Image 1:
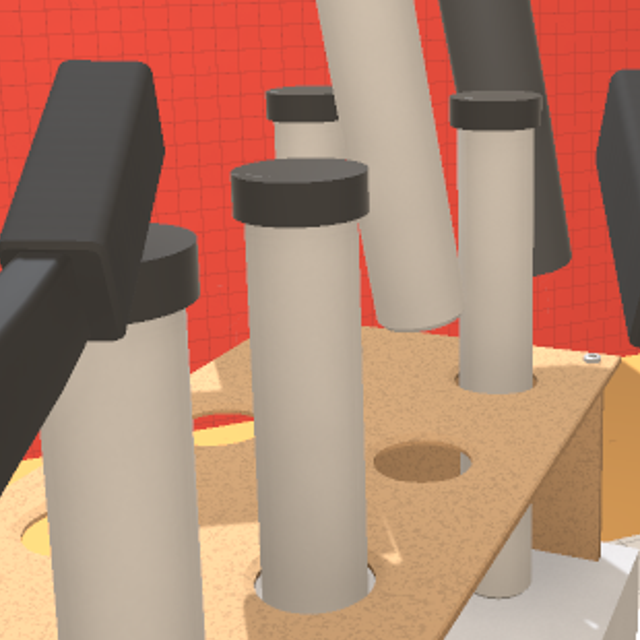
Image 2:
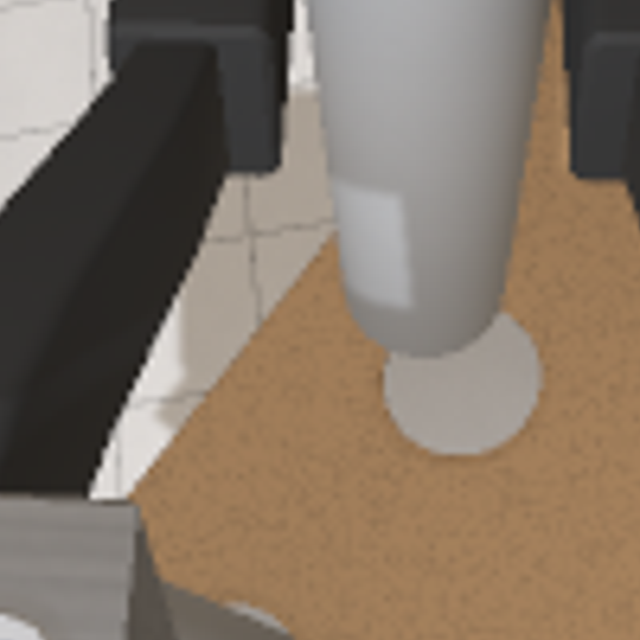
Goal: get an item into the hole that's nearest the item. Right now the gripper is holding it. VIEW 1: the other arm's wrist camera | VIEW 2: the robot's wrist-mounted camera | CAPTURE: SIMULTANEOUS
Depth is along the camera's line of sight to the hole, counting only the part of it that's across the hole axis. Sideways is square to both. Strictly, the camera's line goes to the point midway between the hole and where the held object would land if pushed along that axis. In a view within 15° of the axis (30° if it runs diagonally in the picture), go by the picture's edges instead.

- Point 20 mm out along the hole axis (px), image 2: [433, 330]
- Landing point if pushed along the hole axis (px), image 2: [462, 352]
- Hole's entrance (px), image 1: [422, 456]
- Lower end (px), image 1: [422, 316]
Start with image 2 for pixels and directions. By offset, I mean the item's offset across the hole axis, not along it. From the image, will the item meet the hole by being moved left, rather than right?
Yes
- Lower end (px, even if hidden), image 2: [424, 282]
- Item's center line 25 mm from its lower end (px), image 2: [425, 201]
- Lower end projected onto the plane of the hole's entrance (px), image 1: [424, 462]
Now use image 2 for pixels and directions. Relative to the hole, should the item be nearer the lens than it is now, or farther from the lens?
Nearer
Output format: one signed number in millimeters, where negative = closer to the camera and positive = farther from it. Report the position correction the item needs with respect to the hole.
-2
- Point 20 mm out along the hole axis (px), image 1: [420, 355]
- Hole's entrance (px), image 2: [459, 375]
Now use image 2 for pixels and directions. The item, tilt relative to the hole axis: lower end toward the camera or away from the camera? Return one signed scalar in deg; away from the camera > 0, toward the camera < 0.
5
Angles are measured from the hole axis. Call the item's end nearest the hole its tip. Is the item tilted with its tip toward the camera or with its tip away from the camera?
It's tilted 5° with its tip away from the camera.
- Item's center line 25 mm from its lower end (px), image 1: [398, 184]
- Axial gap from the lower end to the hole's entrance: 28 mm
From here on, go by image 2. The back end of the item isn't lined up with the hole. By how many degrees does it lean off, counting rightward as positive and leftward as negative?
+8°
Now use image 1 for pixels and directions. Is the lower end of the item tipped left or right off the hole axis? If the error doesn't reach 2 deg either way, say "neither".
Right
